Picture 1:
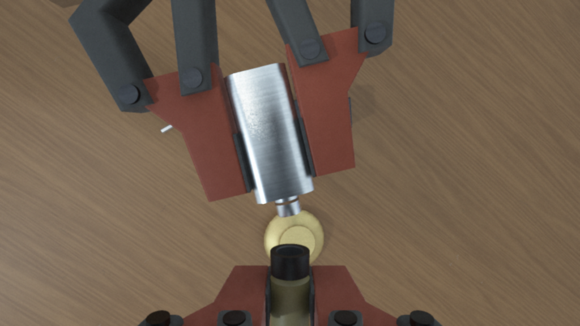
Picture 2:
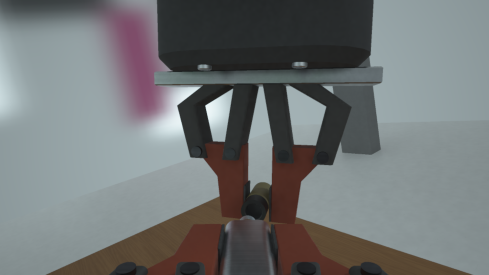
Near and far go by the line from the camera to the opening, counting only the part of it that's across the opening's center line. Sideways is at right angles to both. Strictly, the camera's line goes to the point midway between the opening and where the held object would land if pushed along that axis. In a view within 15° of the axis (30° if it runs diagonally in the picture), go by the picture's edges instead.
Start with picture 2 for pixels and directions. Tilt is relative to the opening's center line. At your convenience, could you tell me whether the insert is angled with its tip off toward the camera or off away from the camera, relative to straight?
Away
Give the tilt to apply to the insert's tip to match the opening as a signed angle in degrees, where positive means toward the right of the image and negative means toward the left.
+12.4°
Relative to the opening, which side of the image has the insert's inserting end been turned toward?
Left
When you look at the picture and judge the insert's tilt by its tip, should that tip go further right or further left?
The tip should go further right.
